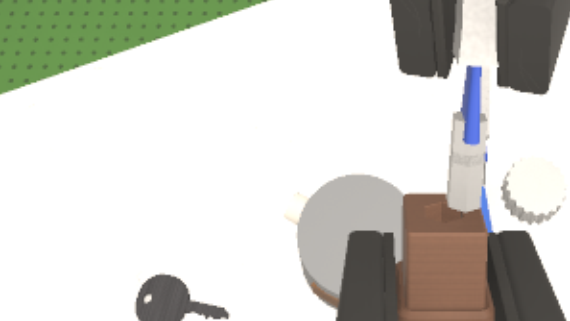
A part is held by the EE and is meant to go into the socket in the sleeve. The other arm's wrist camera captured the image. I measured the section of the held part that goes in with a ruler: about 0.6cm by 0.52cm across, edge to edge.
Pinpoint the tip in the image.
[463, 203]
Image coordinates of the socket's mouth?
[443, 212]
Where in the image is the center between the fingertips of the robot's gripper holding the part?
[469, 43]
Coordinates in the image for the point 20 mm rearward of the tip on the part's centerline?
[472, 87]
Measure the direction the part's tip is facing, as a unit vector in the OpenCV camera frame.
[-0.05, 0.97, 0.23]
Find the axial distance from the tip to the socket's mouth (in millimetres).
1.7
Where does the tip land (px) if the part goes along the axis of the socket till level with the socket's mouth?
[462, 213]
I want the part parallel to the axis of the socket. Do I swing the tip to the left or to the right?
right
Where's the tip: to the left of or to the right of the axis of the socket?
right
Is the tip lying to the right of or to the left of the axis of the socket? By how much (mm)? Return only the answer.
3.1 mm right
